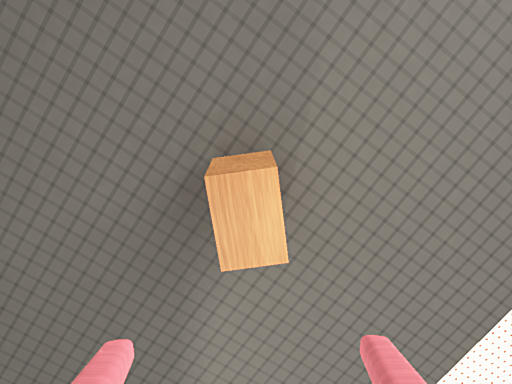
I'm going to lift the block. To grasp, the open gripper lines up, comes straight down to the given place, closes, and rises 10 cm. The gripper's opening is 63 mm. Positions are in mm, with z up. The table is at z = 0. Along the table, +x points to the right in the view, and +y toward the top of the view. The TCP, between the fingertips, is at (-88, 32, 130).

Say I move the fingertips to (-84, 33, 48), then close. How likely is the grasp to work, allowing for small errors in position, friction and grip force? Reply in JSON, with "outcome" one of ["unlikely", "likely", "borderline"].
{"outcome": "unlikely"}

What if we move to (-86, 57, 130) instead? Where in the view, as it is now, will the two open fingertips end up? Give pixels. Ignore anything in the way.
(128, 268) and (372, 265)

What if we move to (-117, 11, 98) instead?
(85, 337) and (253, 335)

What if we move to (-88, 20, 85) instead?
(170, 295) and (323, 292)

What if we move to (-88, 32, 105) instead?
(155, 298) and (338, 295)

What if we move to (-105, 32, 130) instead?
(67, 350) and (296, 346)

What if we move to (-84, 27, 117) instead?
(160, 334) and (358, 330)
